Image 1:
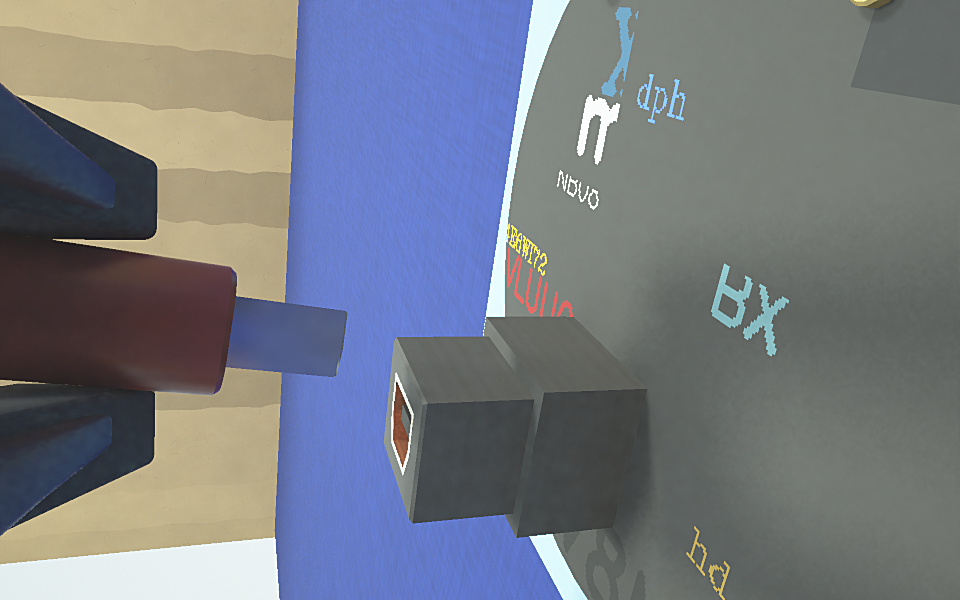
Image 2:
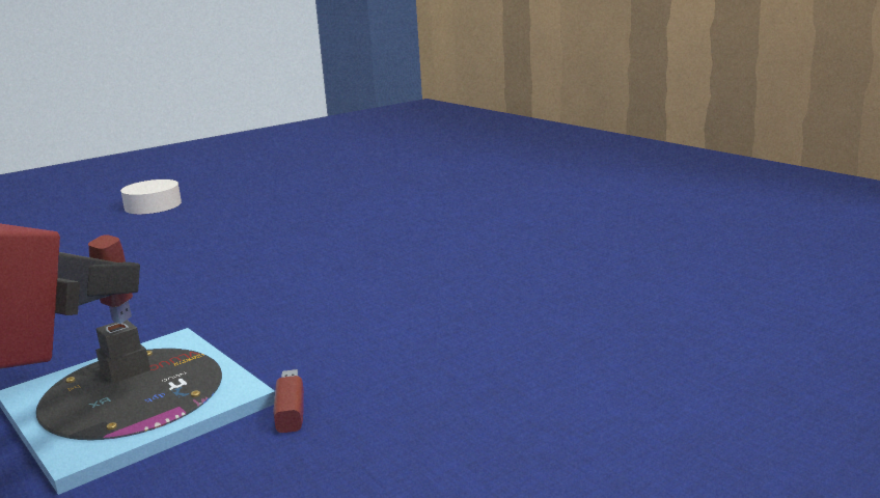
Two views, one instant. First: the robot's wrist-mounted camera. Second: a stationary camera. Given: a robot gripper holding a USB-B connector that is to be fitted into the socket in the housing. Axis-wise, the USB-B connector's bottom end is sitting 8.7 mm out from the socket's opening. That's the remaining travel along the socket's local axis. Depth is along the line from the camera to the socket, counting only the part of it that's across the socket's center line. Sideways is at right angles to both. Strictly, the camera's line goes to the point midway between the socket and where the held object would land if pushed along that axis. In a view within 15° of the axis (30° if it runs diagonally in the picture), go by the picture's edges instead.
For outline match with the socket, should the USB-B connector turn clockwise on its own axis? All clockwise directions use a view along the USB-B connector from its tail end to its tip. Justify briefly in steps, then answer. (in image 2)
Across its tip, its midline runs from [115, 322] to [126, 315]
Matched to the socket, that would run from [113, 321] to [128, 316]
So it's rolled about 24° anticlockwise
Final answer: Yes
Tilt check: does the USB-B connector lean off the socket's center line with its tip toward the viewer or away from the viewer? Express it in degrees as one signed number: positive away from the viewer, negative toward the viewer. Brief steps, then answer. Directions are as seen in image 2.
If it were straight, the USB-B connector would be seen about 68° from end-on
It's seen about 58° from end-on
Its tail end leans 68 - 58 = 10° toward the viewer, so its tip points away from the viewer
Final answer: 10
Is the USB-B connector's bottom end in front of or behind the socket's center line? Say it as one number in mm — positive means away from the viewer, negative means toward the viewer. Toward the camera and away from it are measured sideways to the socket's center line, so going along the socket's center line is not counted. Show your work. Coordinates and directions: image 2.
Image 2: tip at [121, 318], socket at [116, 327]
Image 1: tip at [334, 343], socket at [401, 425]
Let g be the gap along the axis, d the offset away from image 2's camera, and s the offset to the right in image 2
s ≈ 3.2 mm
In image 2 it looks 3.9 mm out along the axis: 0.93 g + 0.38 d = 3.9
In image 1 it looks -9.6 mm across the axis (down is positive): 0.67 d - 0.74 s = -9.6
Solving: g = 8.6 mm, d = -10.8 mm
Final answer: -10.8
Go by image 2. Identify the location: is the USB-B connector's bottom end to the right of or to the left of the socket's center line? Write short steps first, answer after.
Tip at [121, 318], socket at [116, 327]
Gap along the axis ≈ 8.7 mm
Pushed straight in, it lands at [124, 333]
Its miss has a component of 6.4 px to the right
Scale that way ≈ 2.02 px/mm
Offset = 6.4 / 2.02 = 3.2 mm
Final answer: Right
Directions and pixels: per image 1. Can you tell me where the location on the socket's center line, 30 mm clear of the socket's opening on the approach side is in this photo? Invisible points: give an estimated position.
[129, 439]
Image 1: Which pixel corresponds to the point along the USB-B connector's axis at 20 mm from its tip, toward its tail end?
[140, 321]
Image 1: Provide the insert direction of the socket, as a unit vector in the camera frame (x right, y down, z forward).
[0.94, 0.01, 0.33]
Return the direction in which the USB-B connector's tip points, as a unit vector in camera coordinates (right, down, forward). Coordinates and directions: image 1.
[0.89, 0.14, 0.43]
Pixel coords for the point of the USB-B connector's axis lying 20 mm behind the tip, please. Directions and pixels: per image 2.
[113, 286]
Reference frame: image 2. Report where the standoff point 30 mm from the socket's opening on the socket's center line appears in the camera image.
[105, 275]
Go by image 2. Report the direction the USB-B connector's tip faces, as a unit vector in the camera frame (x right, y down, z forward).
[0.00, 0.87, 0.49]
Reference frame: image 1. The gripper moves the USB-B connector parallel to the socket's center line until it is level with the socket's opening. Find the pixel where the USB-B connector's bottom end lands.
[409, 342]
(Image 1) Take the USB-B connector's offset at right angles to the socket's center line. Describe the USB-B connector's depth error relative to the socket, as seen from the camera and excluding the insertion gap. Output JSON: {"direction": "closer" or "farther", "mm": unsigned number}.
{"direction": "closer", "mm": 5.4}
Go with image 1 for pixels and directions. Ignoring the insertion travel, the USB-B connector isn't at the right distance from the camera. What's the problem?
It's too close to the camera.
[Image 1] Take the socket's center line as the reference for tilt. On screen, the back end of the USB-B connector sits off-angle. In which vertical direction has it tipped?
Up
